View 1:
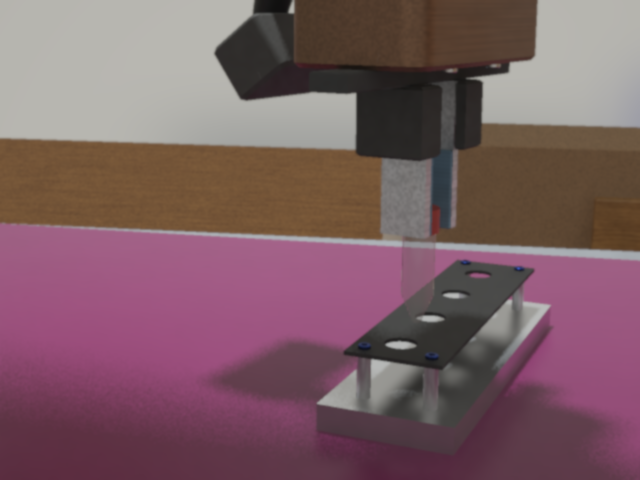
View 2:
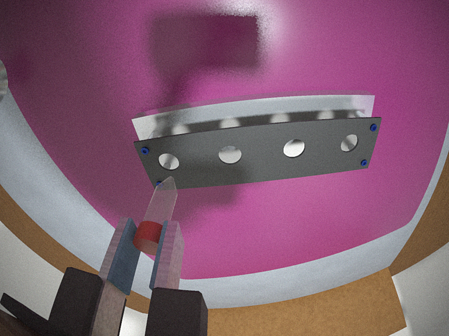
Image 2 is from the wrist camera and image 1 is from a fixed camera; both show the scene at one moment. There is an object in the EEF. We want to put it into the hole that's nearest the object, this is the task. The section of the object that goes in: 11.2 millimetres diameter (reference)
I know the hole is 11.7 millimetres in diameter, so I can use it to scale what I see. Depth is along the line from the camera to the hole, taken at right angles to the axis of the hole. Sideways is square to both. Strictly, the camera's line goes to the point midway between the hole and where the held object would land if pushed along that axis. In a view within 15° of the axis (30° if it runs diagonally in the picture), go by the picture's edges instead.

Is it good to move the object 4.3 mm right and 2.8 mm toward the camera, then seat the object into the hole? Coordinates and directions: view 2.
No. That move goes the wrong way. Move the object 4.3 mm left and 2.8 mm toward the camera. Then guide it straight in.
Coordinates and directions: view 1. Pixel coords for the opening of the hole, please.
(401, 343)
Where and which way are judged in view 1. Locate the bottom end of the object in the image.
(416, 321)
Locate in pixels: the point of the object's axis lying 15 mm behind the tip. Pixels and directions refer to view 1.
(417, 280)
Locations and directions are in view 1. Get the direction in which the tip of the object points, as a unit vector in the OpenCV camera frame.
[-0.01, 0.97, 0.25]
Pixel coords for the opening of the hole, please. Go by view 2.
(168, 162)
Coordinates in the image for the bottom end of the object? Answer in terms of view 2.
(171, 178)
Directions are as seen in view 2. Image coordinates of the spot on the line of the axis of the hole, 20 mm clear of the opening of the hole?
(158, 188)
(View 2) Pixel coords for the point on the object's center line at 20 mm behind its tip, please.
(161, 207)
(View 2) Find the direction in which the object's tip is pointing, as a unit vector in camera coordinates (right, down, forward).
[0.03, -0.61, 0.79]
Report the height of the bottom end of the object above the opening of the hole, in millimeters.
7.9
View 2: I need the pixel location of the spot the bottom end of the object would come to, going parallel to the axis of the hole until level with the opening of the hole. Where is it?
(174, 169)
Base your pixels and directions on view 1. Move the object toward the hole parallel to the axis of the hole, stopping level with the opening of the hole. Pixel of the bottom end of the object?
(415, 343)
